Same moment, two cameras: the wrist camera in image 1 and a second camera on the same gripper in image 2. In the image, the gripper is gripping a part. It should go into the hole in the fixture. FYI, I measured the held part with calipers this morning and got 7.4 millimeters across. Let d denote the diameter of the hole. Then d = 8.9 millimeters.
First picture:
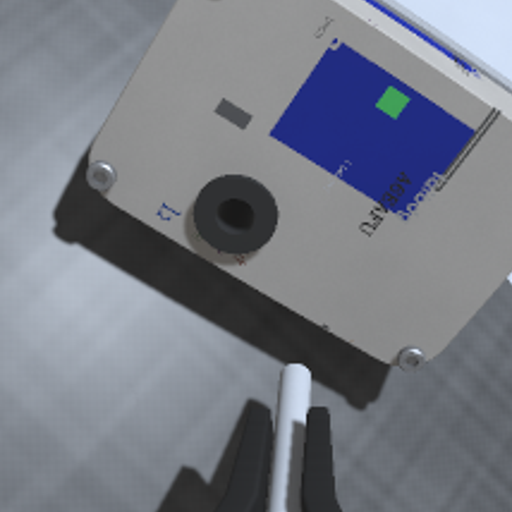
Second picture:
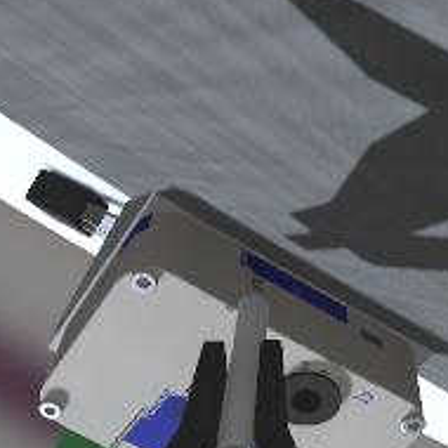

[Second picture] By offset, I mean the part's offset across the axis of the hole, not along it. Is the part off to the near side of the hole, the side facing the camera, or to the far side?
near

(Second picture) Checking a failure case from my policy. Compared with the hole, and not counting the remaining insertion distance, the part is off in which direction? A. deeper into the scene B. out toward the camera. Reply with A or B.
B

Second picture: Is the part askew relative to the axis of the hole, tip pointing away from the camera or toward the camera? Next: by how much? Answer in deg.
0 degrees

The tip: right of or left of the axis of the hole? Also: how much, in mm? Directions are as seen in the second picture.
left, 14.5 mm

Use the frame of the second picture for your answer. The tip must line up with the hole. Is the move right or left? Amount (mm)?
right, 14.5 mm

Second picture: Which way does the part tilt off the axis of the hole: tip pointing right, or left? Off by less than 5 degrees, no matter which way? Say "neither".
neither
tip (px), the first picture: [295, 376]
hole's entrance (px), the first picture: [235, 216]
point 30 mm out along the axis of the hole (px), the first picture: [215, 284]
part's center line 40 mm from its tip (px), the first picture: [286, 494]
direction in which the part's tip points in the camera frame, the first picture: [0.05, -0.40, 0.91]
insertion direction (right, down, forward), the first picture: [0.07, -0.40, 0.91]
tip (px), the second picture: [253, 306]
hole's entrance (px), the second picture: [306, 401]
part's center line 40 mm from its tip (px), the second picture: [238, 422]
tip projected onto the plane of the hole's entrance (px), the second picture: [255, 287]
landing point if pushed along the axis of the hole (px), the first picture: [297, 357]
